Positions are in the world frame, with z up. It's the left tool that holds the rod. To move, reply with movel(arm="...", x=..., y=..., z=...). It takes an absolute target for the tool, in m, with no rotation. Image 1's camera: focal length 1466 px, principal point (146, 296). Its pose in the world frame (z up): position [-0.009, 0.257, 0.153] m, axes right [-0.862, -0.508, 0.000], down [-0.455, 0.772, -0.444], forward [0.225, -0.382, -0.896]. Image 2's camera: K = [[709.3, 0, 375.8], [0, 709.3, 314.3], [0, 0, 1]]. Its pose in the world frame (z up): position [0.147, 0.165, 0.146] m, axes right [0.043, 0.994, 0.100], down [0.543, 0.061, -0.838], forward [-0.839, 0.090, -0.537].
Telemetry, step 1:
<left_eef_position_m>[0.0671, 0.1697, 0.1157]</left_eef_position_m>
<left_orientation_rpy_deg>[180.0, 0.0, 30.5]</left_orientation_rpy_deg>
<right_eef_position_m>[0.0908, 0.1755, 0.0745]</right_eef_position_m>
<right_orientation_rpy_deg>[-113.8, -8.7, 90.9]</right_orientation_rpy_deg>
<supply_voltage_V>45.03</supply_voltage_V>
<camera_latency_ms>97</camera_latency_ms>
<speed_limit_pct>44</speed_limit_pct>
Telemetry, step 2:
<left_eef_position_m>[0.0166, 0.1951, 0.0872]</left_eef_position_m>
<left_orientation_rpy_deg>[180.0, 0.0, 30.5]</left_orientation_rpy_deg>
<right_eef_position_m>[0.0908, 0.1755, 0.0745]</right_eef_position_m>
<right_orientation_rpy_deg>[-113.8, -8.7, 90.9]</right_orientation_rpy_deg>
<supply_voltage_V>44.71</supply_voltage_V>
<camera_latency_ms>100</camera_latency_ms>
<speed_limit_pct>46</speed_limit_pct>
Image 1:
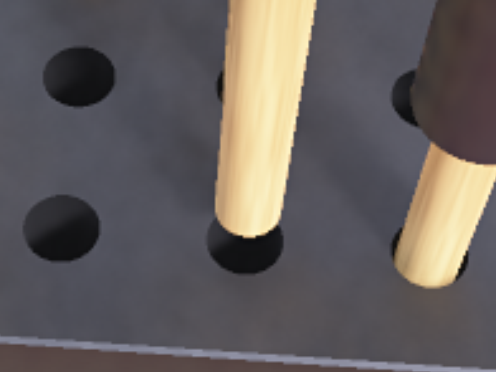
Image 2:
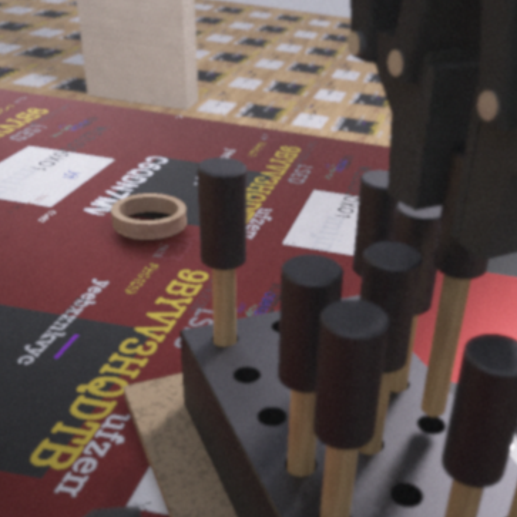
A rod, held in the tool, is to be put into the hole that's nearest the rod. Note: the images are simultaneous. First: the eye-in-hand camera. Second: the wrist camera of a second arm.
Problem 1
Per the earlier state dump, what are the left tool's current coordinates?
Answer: [0.0166, 0.1951, 0.0872]
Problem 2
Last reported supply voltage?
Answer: 44.71 V
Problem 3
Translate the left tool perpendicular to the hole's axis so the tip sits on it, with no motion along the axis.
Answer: movel(arm="left", x=0.0163, y=0.1955, z=0.0872)
